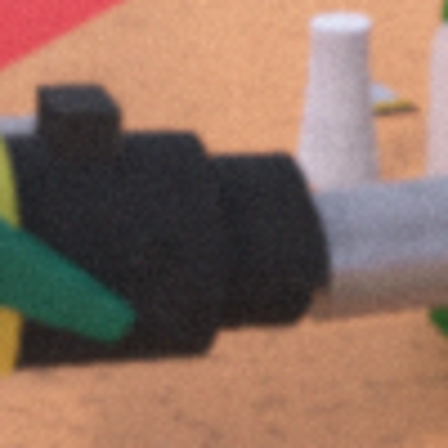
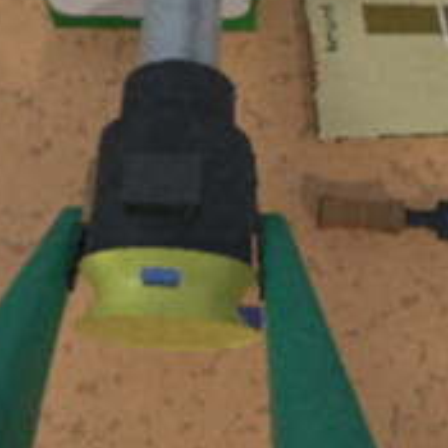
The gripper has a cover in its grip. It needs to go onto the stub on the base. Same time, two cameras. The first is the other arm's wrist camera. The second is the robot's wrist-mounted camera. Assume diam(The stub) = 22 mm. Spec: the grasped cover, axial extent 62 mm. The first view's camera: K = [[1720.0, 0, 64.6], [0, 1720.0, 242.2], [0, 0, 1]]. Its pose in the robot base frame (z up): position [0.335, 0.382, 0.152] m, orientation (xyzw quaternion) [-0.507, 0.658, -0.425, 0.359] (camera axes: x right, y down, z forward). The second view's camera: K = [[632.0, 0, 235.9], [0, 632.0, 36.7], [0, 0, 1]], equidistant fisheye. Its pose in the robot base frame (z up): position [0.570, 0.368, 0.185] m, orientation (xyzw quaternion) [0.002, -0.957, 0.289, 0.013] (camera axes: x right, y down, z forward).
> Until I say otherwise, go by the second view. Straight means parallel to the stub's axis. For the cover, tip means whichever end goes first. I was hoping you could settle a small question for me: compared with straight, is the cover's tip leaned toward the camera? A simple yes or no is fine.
No
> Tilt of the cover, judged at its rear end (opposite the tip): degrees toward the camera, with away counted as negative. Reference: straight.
4°
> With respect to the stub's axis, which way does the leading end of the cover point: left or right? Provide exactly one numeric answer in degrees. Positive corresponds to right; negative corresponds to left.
0
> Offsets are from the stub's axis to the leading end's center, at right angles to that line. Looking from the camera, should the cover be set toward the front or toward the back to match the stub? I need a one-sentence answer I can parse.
It should be set toward the back.
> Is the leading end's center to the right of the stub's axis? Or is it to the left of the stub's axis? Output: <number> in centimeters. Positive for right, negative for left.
0.05
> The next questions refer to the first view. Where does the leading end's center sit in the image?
(287,239)
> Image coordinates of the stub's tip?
(297,259)
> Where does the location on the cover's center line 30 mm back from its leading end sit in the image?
(109,248)
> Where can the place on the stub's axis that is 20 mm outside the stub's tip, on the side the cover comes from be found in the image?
(180,273)
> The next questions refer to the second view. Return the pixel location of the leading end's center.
(179,91)
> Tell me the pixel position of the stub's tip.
(177,92)
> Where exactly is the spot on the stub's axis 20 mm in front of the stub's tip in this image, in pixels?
(172,163)
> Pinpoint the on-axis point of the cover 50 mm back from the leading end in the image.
(167,284)
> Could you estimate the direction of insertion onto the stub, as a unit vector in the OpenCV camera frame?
[0.01, -0.83, 0.55]
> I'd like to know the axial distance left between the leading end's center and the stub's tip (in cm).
0.21 cm
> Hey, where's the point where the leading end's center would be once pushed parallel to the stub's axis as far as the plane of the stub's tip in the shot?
(179,84)
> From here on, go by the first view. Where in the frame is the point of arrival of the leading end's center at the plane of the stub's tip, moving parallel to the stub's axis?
(299,237)
